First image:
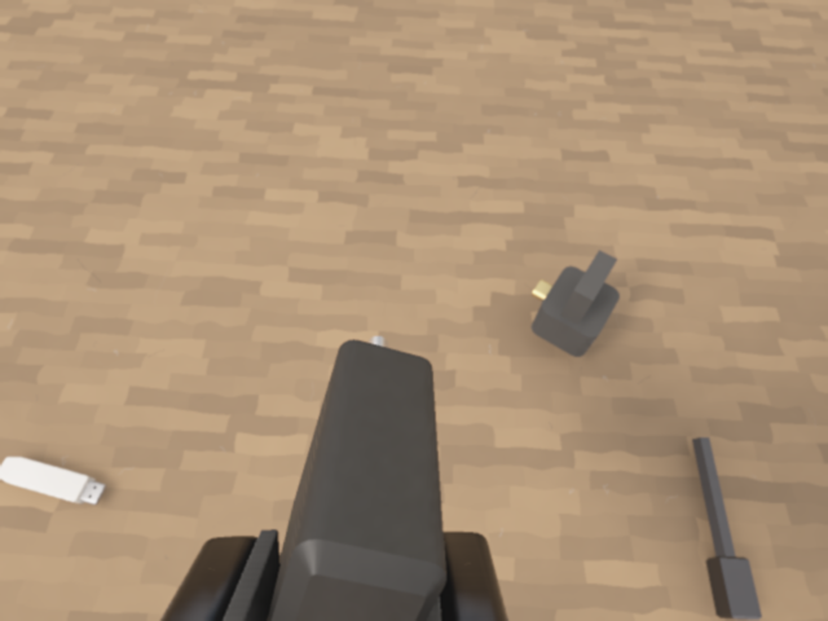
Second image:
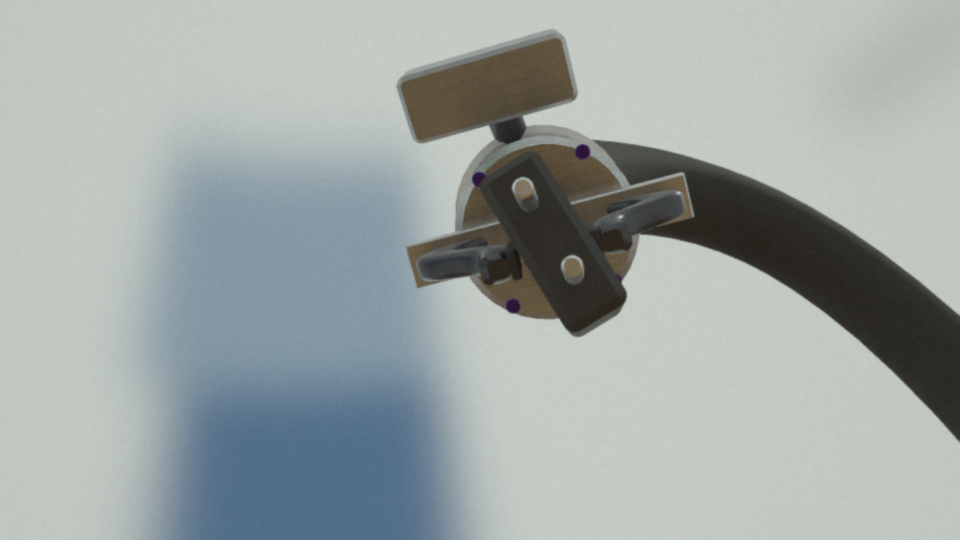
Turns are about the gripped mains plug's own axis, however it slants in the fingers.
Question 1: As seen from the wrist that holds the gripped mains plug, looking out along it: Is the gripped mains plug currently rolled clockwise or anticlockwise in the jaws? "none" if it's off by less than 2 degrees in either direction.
Clockwise

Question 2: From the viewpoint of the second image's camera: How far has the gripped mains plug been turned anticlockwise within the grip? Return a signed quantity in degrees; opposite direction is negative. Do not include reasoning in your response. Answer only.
17
